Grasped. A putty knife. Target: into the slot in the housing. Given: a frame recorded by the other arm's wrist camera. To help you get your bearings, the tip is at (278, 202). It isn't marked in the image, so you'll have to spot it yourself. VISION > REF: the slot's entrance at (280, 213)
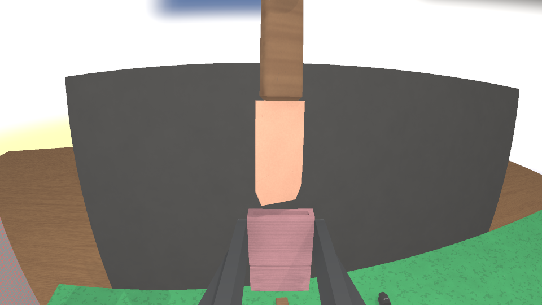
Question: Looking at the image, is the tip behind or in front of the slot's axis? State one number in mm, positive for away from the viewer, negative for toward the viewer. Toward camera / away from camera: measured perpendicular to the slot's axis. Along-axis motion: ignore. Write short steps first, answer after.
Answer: Tip at (278, 202), slot at (280, 213)
Gap along the axis ≈ 7.7 mm
Pushed straight in, it lands at (278, 215)
Its miss has a component of 2.7 px toward the viewer
Scale that way ≈ 0.87 px/mm
Offset = 2.7 / 0.87 = 3.1 mm
Answer: -3.1

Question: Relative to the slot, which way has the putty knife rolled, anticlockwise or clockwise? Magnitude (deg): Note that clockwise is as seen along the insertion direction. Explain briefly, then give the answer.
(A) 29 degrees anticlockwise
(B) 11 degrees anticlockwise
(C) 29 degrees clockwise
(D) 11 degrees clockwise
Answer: Across its tip, its midline runs from (262, 205) to (294, 199)
Matched to the slot, that would run from (260, 201) to (297, 202)
So it's rolled about 29° anticlockwise
Answer: A

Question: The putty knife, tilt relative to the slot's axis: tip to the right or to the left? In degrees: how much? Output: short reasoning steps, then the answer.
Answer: Tip at (278, 202)
50 mm back along its center line: (281, 102)
If it were straight, that would be at (279, 103)
The difference has a component of 2.0 px to the right
At about 2.14 px/mm, that's 2.0 / 2.14 = 0.9 mm
Its tail end leans asin(0.9 / 50) = 1° that way, so its tip points to the left
Answer: left, 1 degree

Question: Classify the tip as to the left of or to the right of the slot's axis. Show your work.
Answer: Tip at (278, 202), slot at (280, 213)
Gap along the axis ≈ 7.7 mm
Pushed straight in, it lands at (278, 215)
Its miss has a component of 2.0 px to the left
Scale that way ≈ 1.9 px/mm
Offset = 2.0 / 1.9 = 1.1 mm
Answer: left

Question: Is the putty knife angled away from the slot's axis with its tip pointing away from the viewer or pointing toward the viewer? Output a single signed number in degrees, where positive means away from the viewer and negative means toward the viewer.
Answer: -3

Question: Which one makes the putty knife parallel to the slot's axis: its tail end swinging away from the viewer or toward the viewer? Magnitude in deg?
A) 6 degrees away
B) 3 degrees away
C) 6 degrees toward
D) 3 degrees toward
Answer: D
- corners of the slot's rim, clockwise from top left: (253, 211), (308, 211), (308, 214), (252, 214)
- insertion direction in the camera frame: [0.00, 0.97, 0.26]
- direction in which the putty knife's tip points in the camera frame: [-0.02, 0.98, 0.21]
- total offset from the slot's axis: 3.3 mm
